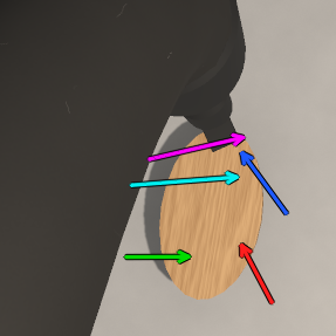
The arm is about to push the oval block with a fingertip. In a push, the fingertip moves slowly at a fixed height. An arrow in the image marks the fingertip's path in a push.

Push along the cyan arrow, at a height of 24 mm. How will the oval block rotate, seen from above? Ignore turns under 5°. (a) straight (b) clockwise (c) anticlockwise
b
